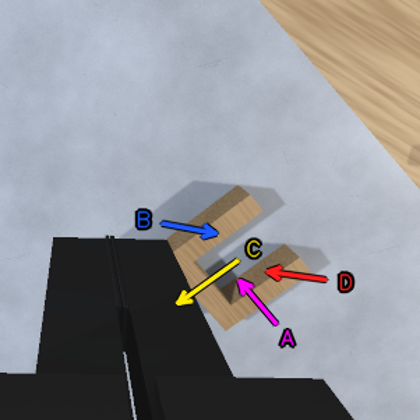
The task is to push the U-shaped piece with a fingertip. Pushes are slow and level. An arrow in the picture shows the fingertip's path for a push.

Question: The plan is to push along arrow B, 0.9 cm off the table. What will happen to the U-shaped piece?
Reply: It slides, and turns clockwise by about 25° (seen from above).
